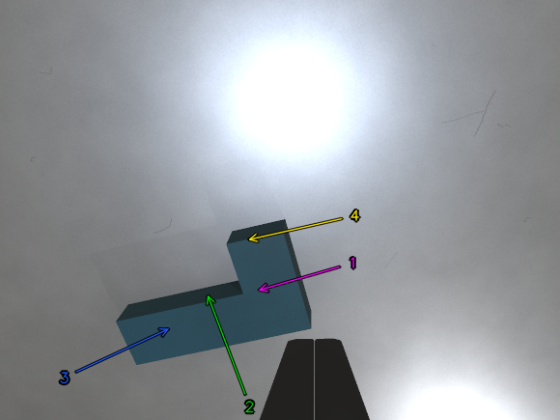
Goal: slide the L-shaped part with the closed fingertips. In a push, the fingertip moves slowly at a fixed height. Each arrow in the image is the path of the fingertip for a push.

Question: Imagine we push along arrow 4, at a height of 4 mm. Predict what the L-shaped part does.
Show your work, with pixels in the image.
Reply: The push goes from [341, 218] to [249, 239].
In the image, it goes mostly left.
The center of mass is at [227, 303]. Projected to the push's height, it's at [228, 299].
The push's line passes above the center of mass.
Pushing left, above the center of mass, turns it counterclockwise.
Answer: It slides, and turns counterclockwise by about 20° (seen from above).
